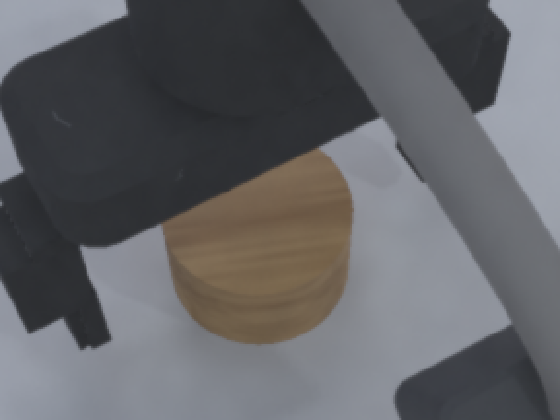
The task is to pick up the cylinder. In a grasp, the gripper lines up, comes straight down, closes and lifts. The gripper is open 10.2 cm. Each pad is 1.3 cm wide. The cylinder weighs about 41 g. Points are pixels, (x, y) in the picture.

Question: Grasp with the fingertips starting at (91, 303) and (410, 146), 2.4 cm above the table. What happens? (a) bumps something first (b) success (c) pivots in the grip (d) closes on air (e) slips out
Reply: b
